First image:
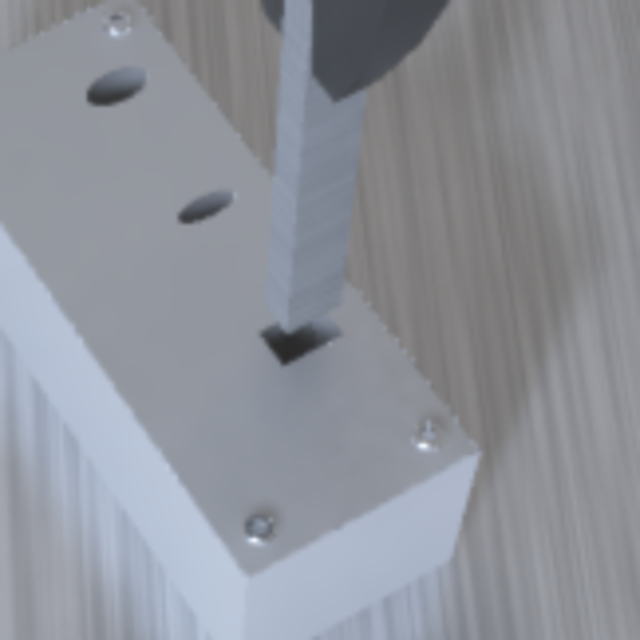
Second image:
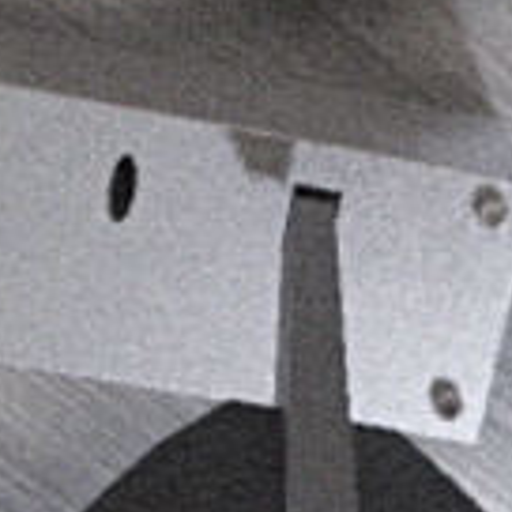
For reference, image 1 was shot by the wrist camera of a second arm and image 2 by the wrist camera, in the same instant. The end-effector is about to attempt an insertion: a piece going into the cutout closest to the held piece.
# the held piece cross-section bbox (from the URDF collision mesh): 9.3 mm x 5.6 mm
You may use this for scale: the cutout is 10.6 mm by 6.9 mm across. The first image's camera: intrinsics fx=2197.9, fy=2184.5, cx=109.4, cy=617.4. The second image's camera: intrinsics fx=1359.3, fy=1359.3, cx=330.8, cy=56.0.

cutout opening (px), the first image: [300, 333]
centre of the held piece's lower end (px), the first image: [303, 306]
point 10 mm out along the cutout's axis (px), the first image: [304, 297]
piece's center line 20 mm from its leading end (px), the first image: [310, 227]
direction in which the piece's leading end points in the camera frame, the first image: [0.03, 0.41, 0.91]
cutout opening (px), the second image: [311, 223]
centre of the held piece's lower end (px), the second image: [307, 233]
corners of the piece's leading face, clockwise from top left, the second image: [294, 197], [335, 205], [321, 270], [280, 262]
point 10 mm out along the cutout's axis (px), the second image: [312, 247]
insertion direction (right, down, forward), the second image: [-0.03, -0.20, 0.98]
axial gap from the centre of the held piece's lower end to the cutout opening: 6.4 mm
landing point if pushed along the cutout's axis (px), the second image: [307, 219]
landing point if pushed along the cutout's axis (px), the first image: [301, 328]
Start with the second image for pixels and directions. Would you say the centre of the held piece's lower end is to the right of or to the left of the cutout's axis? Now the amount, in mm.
0.5 mm left
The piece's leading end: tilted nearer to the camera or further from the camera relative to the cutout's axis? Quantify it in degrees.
0°
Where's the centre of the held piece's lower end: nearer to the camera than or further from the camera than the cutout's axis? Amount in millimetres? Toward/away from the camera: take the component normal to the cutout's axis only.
0.6 mm nearer
